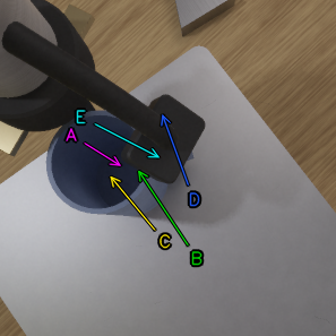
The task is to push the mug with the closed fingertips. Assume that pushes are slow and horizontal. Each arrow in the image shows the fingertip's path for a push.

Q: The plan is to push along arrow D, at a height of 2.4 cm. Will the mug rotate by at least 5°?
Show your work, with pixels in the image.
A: The push goes from [188, 185] to [162, 115].
In the image, it goes mostly up.
The center of mass is at [126, 170]. Projected to the push's height, it's at [131, 173].
The push's line passes right of the center of mass.
Pushing up, right of the center of mass, turns it counterclockwise.
Answer: Yes.
